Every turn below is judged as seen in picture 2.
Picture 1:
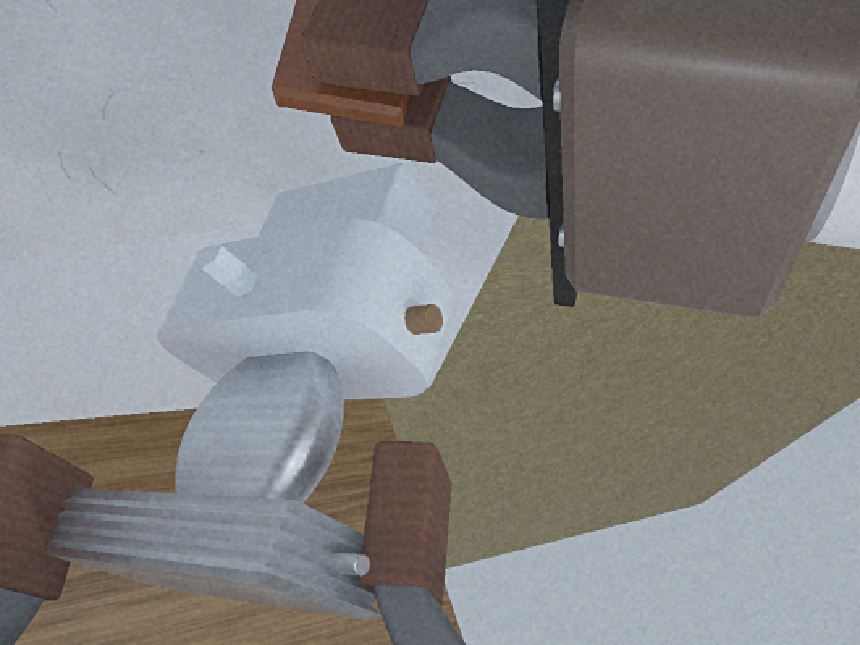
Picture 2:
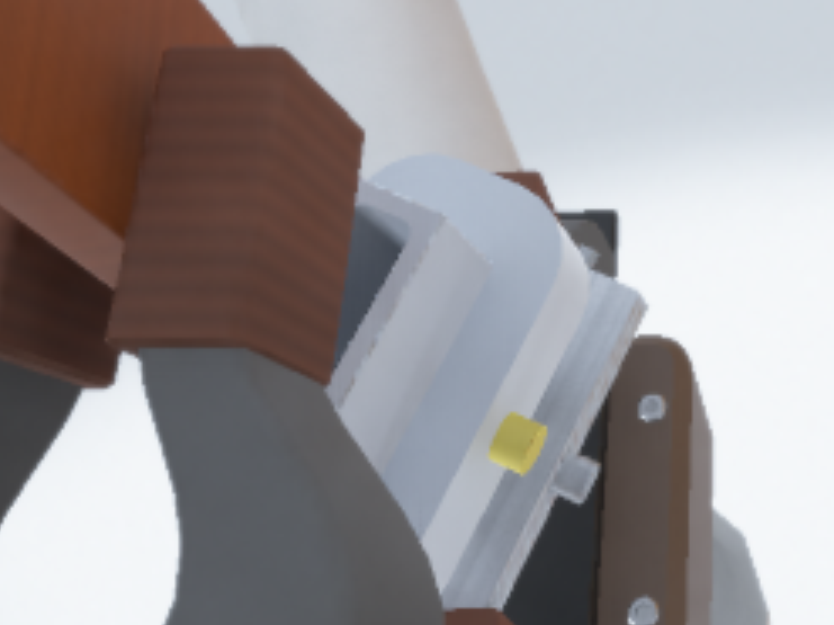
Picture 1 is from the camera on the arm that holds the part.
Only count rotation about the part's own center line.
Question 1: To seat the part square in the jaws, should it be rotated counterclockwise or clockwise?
Counterclockwise
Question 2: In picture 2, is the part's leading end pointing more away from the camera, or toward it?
Toward
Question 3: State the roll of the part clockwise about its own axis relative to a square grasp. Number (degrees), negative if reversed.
25
